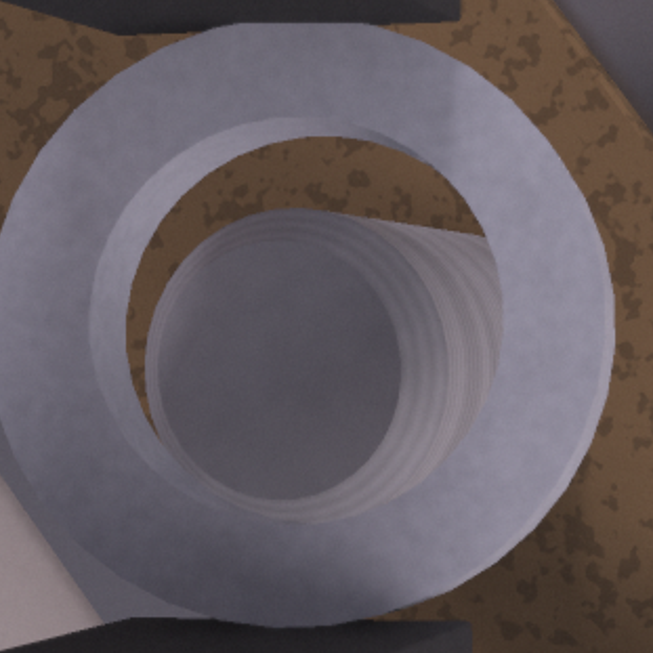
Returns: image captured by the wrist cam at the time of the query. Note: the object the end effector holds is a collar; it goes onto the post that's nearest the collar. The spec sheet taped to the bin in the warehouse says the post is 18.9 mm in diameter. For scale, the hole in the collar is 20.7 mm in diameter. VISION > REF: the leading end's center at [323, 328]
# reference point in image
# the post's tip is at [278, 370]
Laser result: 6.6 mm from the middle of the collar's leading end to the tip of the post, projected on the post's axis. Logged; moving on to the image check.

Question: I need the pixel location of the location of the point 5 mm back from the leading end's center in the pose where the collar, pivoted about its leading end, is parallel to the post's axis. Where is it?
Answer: [278, 327]
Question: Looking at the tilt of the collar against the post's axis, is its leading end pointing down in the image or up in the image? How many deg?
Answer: Down, 5°
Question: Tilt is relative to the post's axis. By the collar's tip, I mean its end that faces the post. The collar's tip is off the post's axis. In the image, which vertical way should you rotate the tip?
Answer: Up
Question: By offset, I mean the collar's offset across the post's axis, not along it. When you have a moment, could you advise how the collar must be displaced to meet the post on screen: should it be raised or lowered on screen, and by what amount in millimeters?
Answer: Lowered, 2 mm
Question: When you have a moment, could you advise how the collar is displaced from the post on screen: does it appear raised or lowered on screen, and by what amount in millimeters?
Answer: Raised, 2 mm
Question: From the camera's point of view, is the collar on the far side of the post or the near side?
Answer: The near side
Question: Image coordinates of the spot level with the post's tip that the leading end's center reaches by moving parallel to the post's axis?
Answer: [375, 329]
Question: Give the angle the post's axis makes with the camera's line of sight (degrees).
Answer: 27°
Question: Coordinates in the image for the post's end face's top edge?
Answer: [277, 240]
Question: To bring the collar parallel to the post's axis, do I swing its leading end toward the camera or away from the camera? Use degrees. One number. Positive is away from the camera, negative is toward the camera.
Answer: -11
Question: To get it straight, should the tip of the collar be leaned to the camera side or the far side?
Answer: Lean it 11° to the camera side.
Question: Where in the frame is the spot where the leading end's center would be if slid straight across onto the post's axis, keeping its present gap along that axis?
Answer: [220, 371]
